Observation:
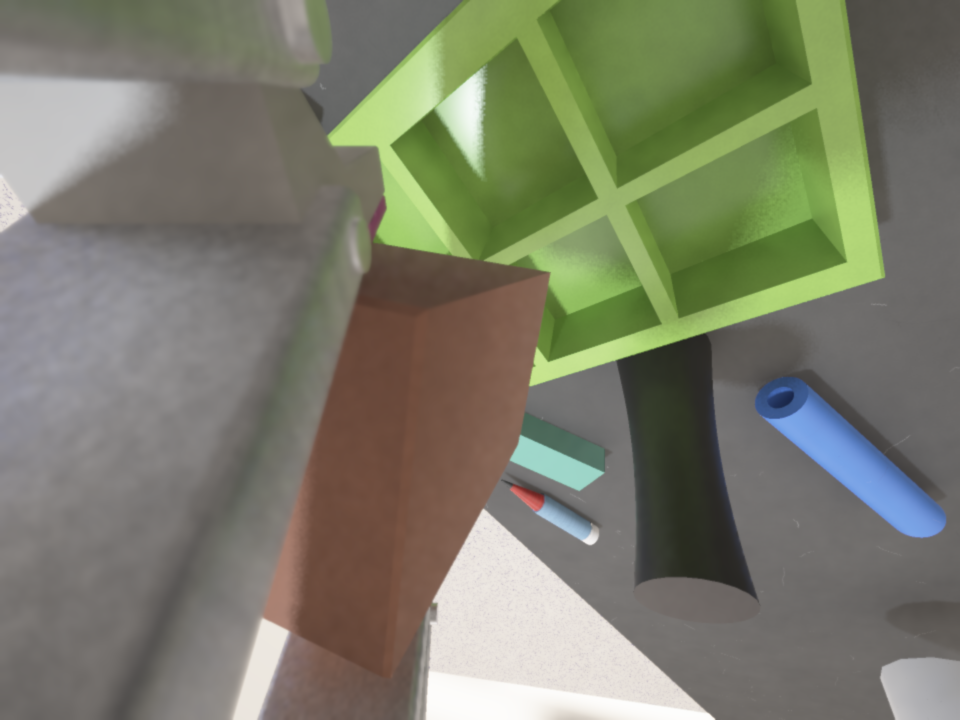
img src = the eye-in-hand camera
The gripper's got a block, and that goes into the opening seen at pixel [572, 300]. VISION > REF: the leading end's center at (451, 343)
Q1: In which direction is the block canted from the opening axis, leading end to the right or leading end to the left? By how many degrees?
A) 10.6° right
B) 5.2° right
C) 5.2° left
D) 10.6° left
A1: A
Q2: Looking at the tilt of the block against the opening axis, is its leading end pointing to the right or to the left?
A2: right
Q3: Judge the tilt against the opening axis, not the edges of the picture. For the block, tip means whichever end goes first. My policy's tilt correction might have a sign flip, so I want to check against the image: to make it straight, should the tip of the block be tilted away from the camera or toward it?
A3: The tip should be tilted toward the camera.
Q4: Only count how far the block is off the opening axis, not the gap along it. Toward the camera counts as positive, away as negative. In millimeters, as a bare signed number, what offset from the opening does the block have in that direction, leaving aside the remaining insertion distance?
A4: 11.3
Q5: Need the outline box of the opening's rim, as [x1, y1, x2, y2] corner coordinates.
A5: [485, 214, 662, 362]
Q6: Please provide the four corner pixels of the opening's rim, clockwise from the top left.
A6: (485, 276), (606, 214), (662, 324), (547, 362)
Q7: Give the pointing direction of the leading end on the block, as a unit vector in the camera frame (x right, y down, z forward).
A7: [0.32, -0.25, 0.91]
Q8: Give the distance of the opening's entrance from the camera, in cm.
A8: 17.0 cm
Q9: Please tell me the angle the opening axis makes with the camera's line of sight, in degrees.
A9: 34.4°
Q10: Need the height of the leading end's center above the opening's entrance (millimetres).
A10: 53.6 mm
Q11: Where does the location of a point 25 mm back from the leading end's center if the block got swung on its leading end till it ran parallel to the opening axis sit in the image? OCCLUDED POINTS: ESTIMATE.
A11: (423, 408)
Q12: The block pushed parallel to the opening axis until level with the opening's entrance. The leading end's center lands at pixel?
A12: (489, 254)
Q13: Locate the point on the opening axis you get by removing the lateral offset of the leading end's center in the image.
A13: (561, 399)
